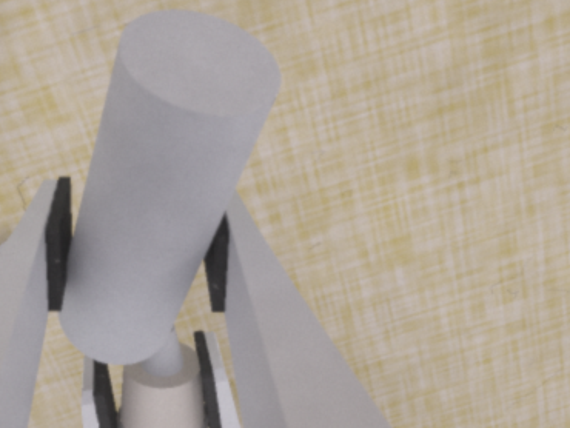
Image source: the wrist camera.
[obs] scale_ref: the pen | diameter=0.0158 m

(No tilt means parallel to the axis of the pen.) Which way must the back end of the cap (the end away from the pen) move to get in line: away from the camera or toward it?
Away from the camera
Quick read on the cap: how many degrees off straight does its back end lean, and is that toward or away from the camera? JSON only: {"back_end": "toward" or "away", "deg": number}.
{"back_end": "toward", "deg": 26}
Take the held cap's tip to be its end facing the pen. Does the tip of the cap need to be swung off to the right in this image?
Yes.
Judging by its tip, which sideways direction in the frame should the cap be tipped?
Right
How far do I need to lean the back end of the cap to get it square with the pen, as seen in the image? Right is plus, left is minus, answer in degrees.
-12°
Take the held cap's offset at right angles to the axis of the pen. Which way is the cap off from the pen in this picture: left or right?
left
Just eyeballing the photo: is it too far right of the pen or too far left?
It's too far left.
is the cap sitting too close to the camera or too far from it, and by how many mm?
too close to the camera, 3.3 mm
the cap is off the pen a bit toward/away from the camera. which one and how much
toward, 3.3 mm
